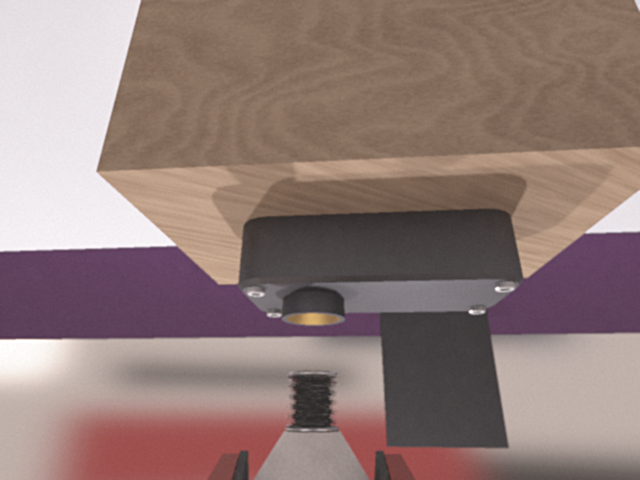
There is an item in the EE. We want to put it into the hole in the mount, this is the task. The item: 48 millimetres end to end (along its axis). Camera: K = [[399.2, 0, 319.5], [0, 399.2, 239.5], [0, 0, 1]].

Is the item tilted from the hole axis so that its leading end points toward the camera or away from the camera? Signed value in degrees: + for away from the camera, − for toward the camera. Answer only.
-0.1
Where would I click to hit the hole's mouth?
(313, 319)
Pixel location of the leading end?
(312, 372)
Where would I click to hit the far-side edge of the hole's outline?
(313, 324)
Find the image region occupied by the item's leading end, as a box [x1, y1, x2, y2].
[287, 370, 337, 374]
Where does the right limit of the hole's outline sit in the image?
(339, 319)
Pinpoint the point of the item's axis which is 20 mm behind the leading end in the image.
(311, 458)
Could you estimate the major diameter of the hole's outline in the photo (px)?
53 px
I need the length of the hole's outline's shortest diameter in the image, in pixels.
11 px
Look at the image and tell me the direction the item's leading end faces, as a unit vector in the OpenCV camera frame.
[0.00, -0.92, 0.39]
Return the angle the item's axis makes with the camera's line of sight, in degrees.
85.5°
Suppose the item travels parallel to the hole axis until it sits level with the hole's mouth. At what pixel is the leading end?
(313, 319)
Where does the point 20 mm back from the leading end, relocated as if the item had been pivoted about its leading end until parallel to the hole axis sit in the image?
(311, 458)
